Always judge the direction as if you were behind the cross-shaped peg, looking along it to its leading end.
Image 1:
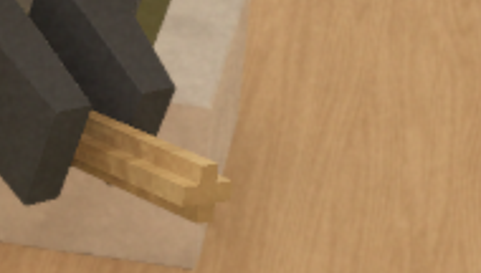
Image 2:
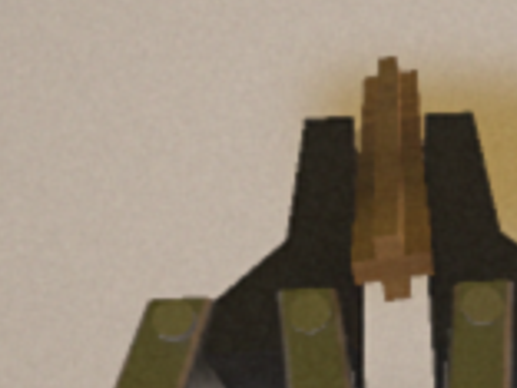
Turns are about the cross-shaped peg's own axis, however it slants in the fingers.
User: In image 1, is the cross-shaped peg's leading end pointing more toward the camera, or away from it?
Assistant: toward
